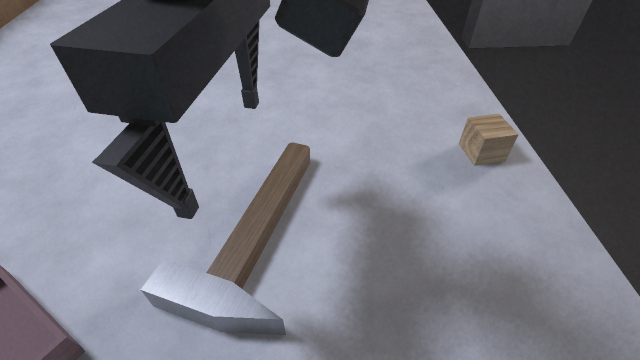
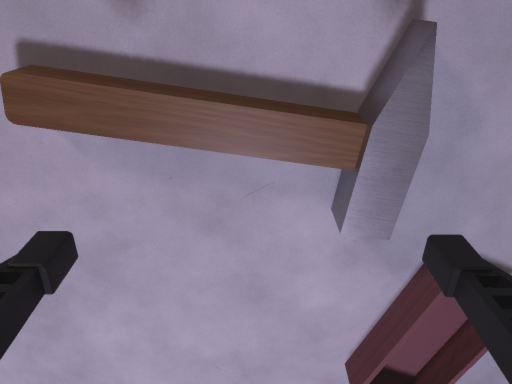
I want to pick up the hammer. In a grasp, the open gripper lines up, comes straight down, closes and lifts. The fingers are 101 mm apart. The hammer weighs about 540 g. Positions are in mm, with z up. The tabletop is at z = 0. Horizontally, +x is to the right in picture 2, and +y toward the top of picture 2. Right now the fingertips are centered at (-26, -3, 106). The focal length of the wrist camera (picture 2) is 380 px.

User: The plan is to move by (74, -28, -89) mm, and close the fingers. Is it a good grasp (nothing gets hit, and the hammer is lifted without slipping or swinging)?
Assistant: Yes.

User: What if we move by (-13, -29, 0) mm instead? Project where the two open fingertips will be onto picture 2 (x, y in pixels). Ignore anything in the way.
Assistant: (55, 319) and (365, 321)

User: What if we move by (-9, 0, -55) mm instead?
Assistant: (110, 168) and (351, 170)

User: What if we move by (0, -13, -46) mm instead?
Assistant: (129, 206) and (373, 208)

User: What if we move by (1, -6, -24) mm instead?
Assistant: (111, 219) and (398, 221)

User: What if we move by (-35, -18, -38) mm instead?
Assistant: (38, 227) and (290, 229)

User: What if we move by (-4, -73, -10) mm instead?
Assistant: (115, 381) and (367, 382)

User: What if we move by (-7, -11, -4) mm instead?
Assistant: (65, 266) and (388, 269)
